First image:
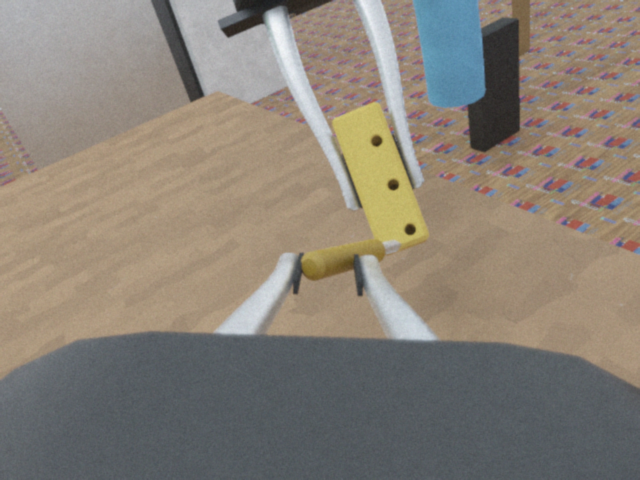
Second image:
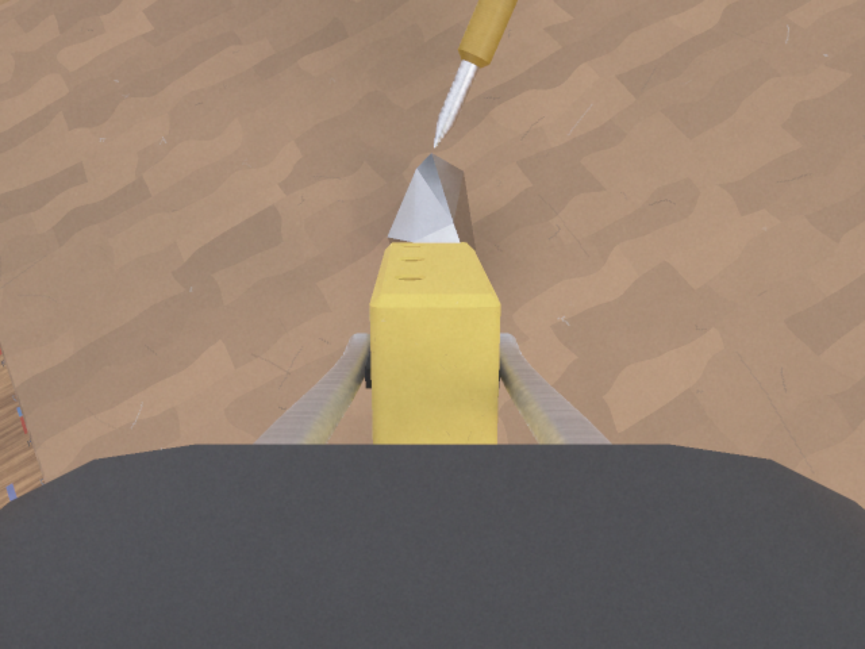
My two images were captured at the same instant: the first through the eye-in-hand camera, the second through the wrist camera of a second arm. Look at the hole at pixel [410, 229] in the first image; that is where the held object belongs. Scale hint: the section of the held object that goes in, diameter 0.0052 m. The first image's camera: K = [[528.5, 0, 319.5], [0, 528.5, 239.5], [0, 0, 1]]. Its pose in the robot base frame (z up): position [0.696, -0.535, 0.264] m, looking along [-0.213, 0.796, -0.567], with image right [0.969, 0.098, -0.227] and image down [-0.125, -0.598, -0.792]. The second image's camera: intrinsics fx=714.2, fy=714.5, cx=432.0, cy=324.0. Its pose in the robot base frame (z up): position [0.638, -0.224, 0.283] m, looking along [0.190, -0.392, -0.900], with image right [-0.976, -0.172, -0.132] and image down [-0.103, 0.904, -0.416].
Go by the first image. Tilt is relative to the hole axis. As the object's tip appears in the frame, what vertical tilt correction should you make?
Tip tilted down
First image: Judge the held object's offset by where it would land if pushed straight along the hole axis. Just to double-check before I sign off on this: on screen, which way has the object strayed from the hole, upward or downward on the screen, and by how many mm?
Downward, 8.1 mm
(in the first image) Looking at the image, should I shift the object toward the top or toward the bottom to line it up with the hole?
Shift it toward the top of the image.
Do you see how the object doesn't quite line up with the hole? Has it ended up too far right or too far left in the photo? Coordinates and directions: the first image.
It's ended up too far left.
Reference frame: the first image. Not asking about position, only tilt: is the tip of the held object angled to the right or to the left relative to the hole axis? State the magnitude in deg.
right, 23°
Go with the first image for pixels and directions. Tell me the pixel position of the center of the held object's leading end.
[401, 244]
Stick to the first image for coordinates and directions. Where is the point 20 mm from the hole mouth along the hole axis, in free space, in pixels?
[410, 226]
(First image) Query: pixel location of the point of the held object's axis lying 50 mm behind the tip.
[345, 258]
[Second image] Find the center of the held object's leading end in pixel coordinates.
[434, 147]
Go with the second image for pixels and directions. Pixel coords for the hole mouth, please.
[412, 245]
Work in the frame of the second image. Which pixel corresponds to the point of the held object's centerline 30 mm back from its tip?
[479, 43]
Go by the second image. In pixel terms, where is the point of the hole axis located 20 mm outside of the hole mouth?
[411, 172]
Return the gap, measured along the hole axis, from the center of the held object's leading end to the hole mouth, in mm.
26.5 mm
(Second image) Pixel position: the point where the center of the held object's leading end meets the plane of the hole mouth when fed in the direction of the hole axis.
[434, 241]
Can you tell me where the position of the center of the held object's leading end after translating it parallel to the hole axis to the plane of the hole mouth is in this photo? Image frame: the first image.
[402, 246]
